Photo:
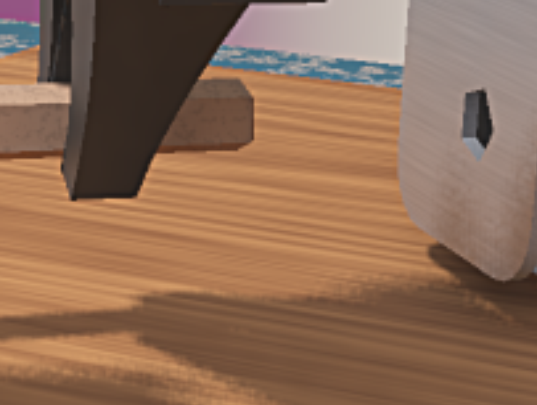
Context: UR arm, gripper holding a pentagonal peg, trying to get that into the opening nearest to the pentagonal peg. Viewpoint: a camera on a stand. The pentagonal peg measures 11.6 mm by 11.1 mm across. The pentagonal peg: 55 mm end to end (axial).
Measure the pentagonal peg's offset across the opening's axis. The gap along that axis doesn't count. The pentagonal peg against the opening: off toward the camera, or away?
toward the camera

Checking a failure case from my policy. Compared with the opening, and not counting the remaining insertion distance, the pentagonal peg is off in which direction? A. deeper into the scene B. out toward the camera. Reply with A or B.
B

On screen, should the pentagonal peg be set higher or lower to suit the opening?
lower

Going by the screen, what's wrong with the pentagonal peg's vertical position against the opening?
It's high

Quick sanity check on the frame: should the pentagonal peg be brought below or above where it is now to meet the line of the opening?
Below
